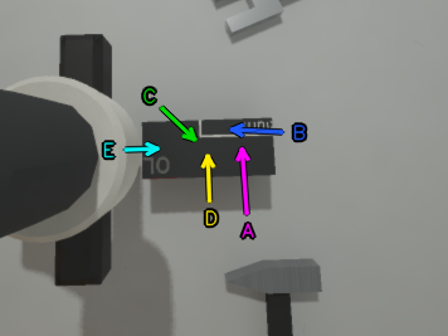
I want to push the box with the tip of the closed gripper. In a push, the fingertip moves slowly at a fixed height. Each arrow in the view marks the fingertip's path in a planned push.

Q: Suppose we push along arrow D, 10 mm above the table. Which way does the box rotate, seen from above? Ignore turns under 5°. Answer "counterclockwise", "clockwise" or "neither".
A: neither
